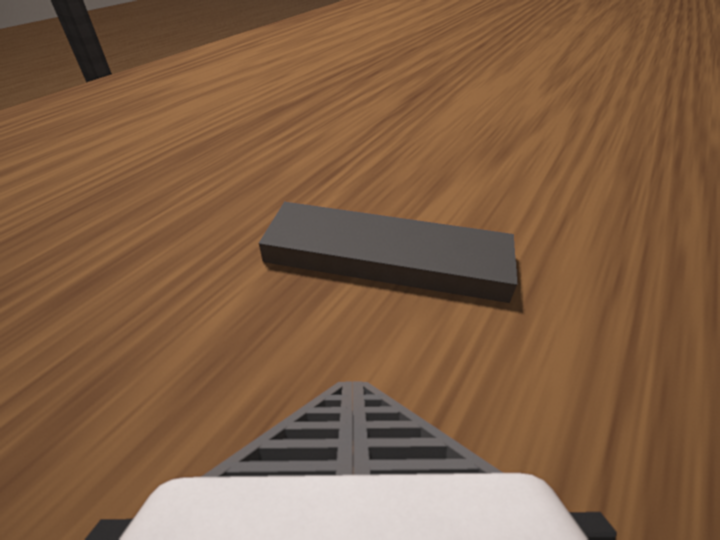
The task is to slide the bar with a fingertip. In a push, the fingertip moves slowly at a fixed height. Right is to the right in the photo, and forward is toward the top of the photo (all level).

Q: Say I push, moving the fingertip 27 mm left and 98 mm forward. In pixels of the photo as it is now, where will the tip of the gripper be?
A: (305, 221)

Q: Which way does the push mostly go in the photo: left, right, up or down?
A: up

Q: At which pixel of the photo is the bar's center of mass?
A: (387, 248)

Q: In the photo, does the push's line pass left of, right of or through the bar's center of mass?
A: Left of it

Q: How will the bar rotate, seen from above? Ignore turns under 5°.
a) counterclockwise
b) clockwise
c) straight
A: b
